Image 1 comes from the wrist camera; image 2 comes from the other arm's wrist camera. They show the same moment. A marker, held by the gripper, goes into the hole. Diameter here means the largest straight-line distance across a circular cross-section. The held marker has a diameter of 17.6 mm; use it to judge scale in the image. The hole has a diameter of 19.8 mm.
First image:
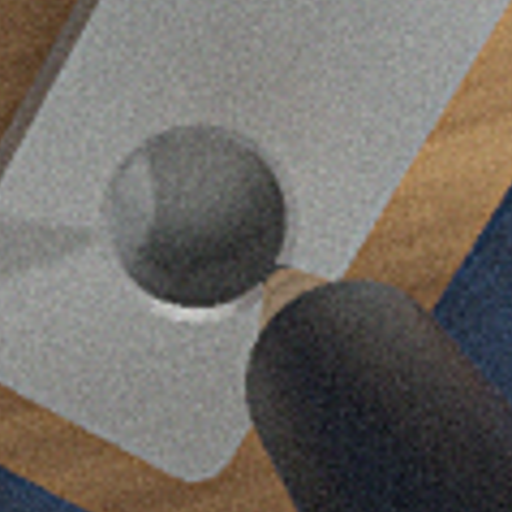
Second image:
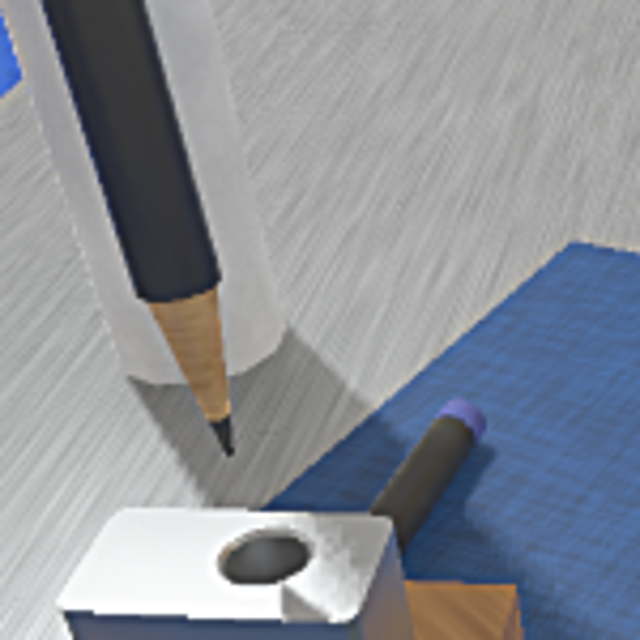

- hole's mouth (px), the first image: [198, 224]
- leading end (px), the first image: [272, 270]
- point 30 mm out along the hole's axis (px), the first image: [211, 296]
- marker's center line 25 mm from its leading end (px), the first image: [319, 338]
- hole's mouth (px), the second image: [265, 556]
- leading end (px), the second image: [230, 454]
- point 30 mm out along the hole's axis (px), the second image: [232, 443]
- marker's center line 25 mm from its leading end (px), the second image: [197, 346]
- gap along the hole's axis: 24 mm
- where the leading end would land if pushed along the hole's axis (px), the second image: [255, 542]
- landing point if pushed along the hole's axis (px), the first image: [256, 216]

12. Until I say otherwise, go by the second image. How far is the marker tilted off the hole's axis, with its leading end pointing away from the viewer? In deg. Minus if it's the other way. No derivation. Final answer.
-5

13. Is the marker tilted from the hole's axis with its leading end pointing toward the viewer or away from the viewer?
toward

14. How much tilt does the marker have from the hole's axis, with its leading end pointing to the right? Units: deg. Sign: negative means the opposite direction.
+1

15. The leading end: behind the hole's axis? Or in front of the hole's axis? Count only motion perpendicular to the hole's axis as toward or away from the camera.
behind

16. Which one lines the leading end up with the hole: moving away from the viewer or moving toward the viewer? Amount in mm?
6 mm toward
